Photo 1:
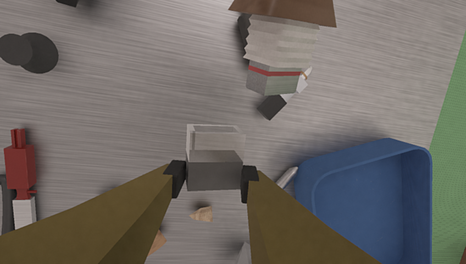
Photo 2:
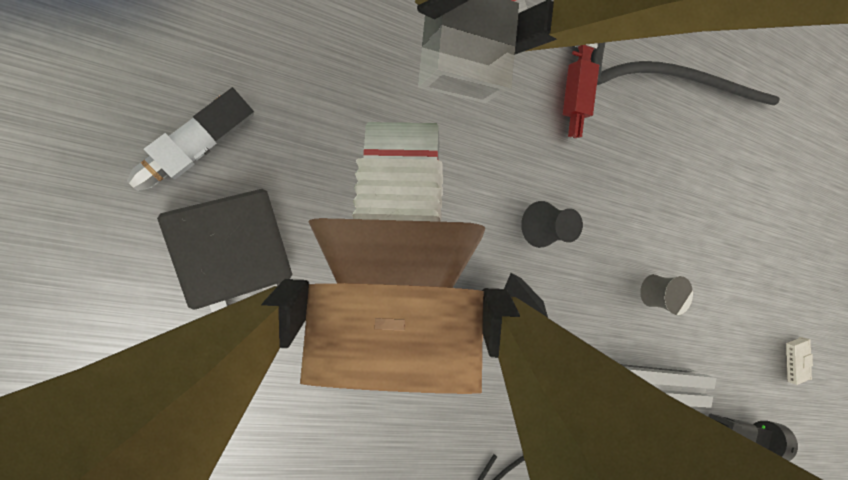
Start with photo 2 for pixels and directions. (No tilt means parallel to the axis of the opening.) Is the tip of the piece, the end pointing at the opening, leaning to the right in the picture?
No
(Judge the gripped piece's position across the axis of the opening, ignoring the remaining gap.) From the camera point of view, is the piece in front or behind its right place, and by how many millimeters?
In front, 14.7 mm
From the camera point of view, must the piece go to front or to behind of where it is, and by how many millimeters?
To behind, 14.7 mm
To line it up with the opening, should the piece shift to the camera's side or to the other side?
the other side
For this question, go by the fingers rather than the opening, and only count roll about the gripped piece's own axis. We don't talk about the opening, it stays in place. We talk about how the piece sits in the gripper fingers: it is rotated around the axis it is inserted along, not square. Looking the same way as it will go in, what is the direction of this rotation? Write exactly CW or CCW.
CCW
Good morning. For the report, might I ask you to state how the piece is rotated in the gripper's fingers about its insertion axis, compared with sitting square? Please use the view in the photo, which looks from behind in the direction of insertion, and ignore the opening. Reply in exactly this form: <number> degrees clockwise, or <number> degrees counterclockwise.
4 degrees counterclockwise
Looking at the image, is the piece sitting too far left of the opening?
Yes
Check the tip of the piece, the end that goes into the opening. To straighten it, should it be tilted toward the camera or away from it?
Toward the camera
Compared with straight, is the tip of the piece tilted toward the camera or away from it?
The tip is tilted 10° away from the camera.
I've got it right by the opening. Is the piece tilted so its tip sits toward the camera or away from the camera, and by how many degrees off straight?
Tip away from the camera, 10°
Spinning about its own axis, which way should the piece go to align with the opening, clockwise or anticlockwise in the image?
It should go clockwise.
